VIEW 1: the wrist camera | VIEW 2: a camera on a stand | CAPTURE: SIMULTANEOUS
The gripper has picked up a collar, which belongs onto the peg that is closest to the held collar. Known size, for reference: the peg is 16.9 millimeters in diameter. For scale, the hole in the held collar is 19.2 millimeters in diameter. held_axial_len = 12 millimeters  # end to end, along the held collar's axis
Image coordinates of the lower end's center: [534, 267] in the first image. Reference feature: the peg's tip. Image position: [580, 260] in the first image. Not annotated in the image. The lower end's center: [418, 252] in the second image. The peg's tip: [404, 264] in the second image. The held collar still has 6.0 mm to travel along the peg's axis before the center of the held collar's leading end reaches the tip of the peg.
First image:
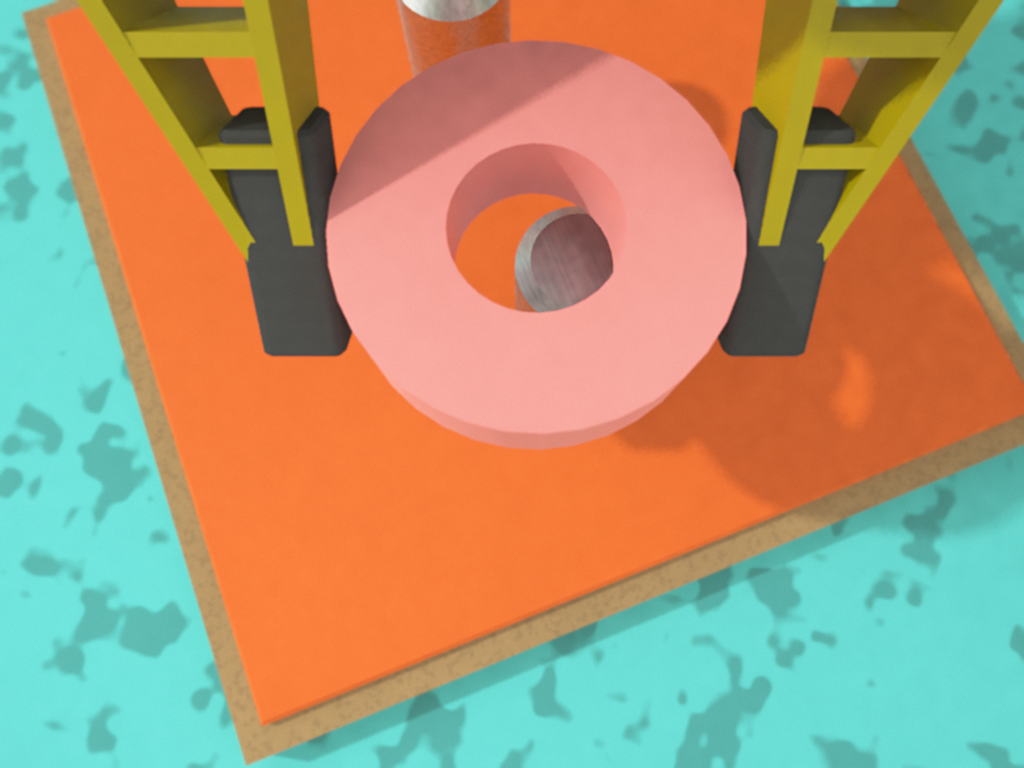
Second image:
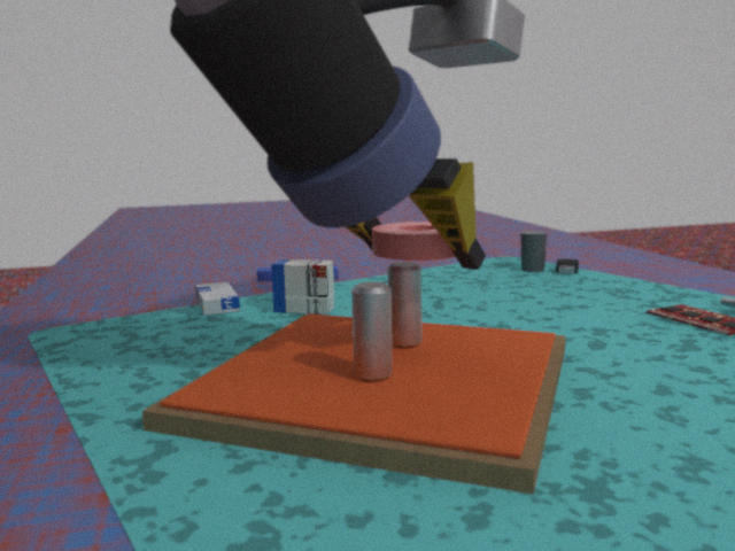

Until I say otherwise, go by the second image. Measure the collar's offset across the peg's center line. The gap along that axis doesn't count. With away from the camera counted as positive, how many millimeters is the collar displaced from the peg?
-1.2 mm

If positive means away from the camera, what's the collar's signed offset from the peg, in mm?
-1.2 mm

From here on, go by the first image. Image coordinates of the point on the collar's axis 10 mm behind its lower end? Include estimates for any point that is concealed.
[535, 234]

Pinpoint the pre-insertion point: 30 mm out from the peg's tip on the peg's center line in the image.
[605, 141]

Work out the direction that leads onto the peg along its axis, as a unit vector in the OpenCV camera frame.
[0.00, 0.21, 0.98]

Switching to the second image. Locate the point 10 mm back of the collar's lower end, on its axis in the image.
[417, 232]

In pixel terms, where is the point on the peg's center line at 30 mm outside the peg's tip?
[403, 203]

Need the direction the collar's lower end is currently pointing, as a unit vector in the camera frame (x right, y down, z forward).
[0.02, 0.98, 0.20]

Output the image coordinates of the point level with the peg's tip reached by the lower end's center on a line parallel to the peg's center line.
[418, 264]

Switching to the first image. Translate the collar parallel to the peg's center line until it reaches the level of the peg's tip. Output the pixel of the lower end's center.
[533, 283]

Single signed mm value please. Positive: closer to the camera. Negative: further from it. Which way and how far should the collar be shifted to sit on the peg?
-4.0
